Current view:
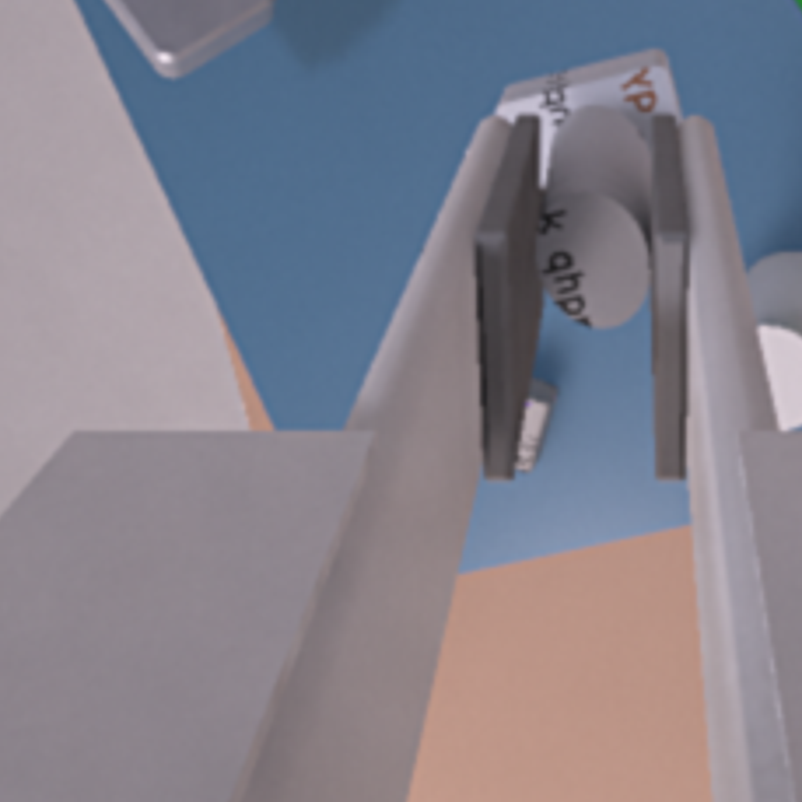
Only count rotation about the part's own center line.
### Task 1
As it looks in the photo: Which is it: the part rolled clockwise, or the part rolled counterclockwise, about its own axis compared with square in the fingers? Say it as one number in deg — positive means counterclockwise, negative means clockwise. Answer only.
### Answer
14

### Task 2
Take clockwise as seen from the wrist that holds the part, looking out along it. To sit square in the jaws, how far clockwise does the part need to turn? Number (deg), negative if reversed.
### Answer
14

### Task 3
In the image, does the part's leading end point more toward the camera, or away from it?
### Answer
Away

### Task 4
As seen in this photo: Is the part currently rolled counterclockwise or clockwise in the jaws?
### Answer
Counterclockwise

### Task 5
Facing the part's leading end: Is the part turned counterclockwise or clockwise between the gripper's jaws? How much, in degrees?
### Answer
Clockwise, 14°
